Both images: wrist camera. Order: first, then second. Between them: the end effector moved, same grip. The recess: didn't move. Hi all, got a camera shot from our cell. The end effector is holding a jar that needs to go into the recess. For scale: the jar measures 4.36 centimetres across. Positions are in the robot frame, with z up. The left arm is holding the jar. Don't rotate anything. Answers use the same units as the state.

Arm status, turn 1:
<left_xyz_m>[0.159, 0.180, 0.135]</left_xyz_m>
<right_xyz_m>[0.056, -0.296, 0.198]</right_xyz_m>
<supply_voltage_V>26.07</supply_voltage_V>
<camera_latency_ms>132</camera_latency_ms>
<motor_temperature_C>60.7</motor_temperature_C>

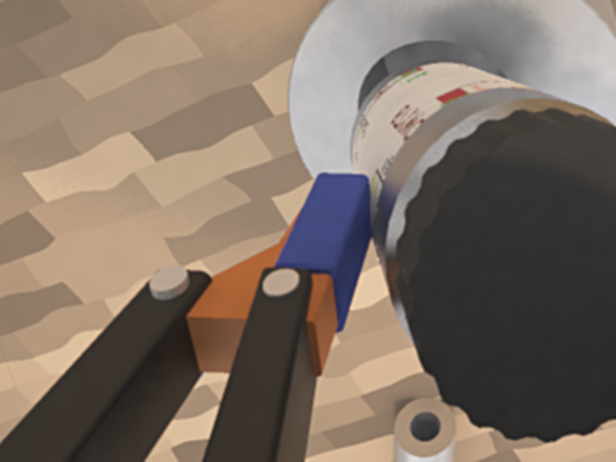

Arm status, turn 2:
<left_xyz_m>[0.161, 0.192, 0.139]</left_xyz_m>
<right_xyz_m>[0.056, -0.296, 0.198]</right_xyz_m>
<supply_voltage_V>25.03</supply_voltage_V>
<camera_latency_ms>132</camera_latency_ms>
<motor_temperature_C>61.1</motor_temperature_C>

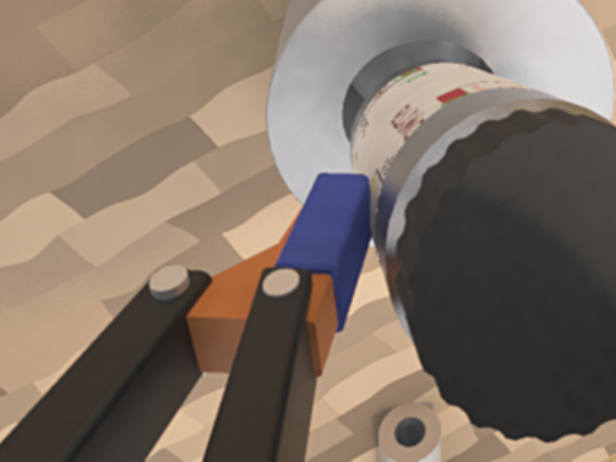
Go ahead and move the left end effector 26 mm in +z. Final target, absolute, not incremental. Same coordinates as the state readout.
[0.161, 0.192, 0.165]

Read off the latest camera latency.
132 ms
